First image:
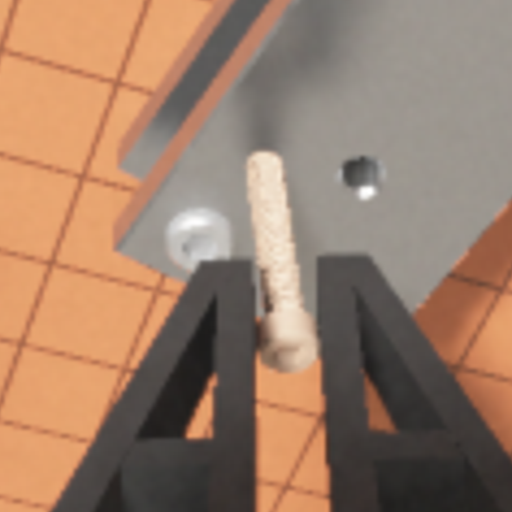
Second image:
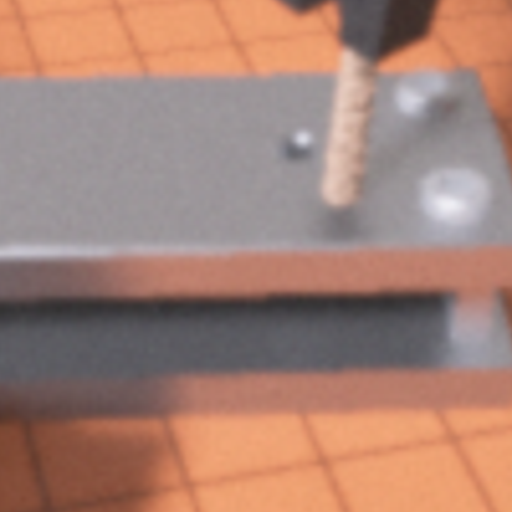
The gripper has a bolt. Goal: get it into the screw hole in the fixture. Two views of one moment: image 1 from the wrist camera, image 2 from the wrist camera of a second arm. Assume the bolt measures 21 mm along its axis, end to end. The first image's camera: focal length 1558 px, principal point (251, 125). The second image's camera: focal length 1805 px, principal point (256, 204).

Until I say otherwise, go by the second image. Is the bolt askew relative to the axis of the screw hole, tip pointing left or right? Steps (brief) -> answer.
Tip at (341, 197)
10 mm back along its center line: (357, 83)
If it were straight, that would be at (348, 89)
The difference has a component of 9.4 px right
At about 12.99 px/mm, that's 9.4 / 12.99 = 0.7 mm
Its back end leans asin(0.7 / 10) = 4° that way, so its tip points left
=> left
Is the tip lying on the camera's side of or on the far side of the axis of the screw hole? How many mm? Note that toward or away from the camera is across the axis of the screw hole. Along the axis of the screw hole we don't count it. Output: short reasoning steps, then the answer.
The second image: tip at (341, 197), screw hole at (296, 147)
The first image: tip at (263, 164), screw hole at (361, 176)
Let g be the gap along the axis, d the offset away from the second image's camera, and s the offset to the right in the second image
s ≈ 3.9 mm
In the second image it looks -3.8 mm out along the axis: 0.84 g + 0.54 d - 0.01 s = -3.8
In the first image it looks -7.8 mm across the axis (right is positive): 0.66 d - 0.76 s = -7.8
Solving: g = 0.2 mm, d = -7.3 mm
=> camera's side, 7.3 mm
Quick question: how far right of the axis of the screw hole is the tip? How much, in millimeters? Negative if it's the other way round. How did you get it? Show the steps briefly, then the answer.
Tip at (341, 197), screw hole at (296, 147)
Gap along the axis ≈ 0.3 mm
Pushed straight in, it lands at (341, 200)
Its miss has a component of 47.3 px right
Scale that way ≈ 12.24 px/mm
Offset = 47.3 / 12.24 = 3.9 mm
=> 3.9
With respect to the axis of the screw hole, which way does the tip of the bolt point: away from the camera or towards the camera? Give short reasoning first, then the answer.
If it were straight, the bolt would be seen about 56° from end-on
It's seen about 63° from end-on
Its back end leans 63 - 56 = 7° away from the camera, so its tip points towards the camera
=> towards
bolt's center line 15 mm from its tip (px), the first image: (281, 297)
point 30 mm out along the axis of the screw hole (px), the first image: (405, 432)
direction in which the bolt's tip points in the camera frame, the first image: [-0.09, -0.65, 0.76]
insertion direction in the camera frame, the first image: [-0.04, -0.55, 0.84]
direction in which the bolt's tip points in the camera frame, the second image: [-0.10, 0.88, 0.47]
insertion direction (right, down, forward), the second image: [-0.02, 0.82, 0.57]
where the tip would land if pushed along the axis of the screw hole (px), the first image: (263, 161)
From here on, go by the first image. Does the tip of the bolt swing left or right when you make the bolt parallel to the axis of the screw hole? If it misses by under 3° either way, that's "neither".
neither
